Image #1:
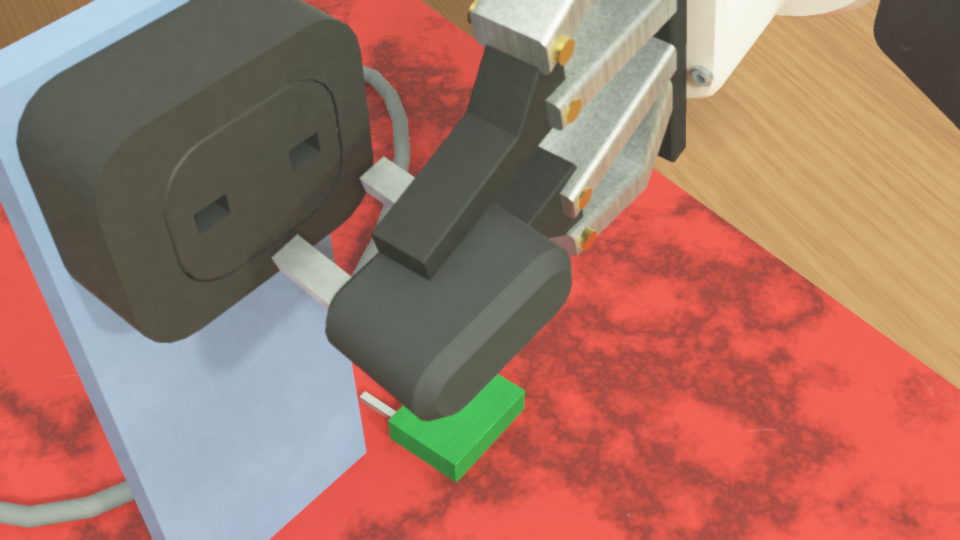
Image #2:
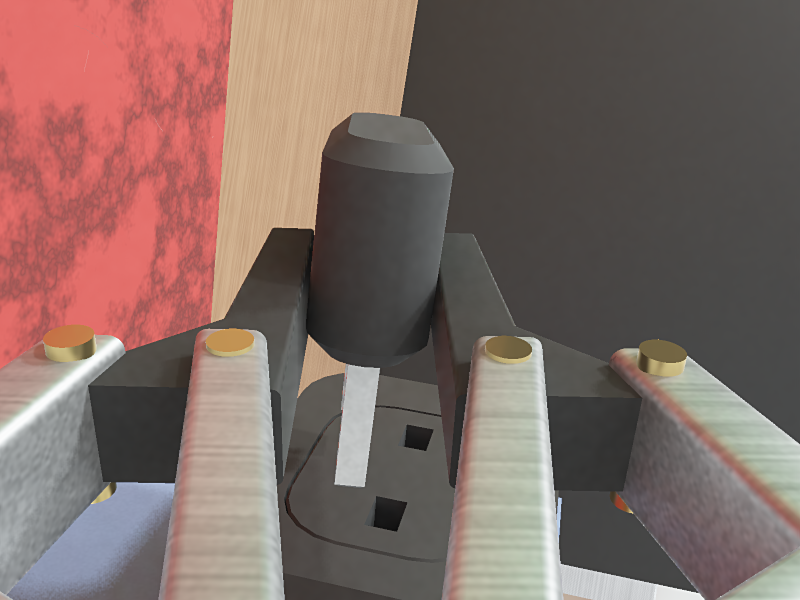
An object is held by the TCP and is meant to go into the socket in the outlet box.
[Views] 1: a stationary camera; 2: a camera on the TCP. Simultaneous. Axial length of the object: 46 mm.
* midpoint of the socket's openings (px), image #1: (259, 182)
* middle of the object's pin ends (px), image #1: (330, 211)
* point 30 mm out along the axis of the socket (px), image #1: (377, 259)
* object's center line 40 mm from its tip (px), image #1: (480, 323)
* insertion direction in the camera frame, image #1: [-0.75, -0.47, 0.47]
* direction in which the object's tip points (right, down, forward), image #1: [-0.69, -0.49, 0.52]
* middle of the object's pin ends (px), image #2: (351, 437)
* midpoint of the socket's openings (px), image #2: (402, 472)
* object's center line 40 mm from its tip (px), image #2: (383, 172)
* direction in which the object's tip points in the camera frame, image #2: [-0.13, 0.94, 0.31]
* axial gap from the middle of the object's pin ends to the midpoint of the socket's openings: 0.95 cm
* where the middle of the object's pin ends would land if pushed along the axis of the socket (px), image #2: (348, 490)
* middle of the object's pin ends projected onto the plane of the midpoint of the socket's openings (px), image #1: (295, 188)
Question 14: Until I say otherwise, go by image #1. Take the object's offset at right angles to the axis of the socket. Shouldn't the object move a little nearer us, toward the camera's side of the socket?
Yes
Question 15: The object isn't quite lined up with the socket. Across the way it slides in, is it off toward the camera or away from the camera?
away
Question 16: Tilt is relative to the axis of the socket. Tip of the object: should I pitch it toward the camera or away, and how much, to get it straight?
Toward, 4°
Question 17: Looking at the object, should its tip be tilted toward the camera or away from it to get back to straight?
toward
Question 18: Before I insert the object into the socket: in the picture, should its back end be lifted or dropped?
Lifted
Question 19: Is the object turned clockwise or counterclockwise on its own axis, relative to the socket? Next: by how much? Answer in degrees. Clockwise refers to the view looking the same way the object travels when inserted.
counterclockwise, 14 degrees
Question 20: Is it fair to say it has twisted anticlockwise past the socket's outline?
Yes
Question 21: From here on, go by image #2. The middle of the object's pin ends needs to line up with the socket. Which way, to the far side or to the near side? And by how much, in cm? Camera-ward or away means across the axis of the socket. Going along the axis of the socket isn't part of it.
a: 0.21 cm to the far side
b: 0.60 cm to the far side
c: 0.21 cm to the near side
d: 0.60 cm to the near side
b
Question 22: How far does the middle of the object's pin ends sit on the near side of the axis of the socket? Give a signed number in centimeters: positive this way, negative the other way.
+0.60
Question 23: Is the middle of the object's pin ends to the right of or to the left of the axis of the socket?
left
